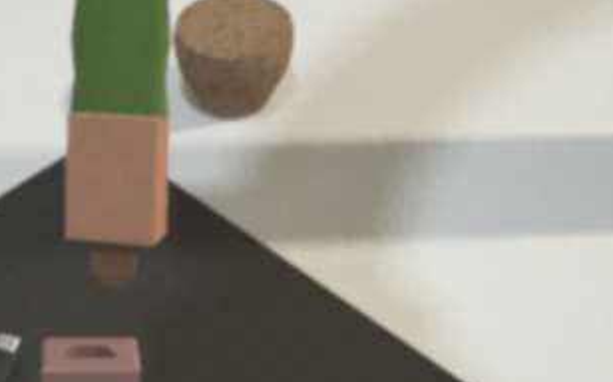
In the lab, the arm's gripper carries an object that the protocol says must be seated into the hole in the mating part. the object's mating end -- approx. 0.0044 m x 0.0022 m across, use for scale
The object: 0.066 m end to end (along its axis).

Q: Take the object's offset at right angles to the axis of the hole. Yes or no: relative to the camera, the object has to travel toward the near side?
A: Yes

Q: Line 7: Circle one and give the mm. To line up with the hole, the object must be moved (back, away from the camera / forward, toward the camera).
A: Forward, toward the camera, 2.3 mm

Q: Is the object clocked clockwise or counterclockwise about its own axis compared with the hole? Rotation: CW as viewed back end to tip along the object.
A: clockwise

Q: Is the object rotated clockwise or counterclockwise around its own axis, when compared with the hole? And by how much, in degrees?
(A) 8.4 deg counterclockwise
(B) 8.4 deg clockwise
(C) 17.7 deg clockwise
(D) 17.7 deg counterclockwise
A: C

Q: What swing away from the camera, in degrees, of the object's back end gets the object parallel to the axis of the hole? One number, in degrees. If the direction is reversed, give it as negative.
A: -4.3

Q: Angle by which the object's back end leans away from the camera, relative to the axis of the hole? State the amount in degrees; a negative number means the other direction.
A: 4.3
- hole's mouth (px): (90, 351)
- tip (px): (115, 286)
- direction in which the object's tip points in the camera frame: [-0.01, 0.97, 0.22]
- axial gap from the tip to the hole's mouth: 5.9 mm
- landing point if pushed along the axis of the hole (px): (114, 341)
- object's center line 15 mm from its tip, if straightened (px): (117, 135)
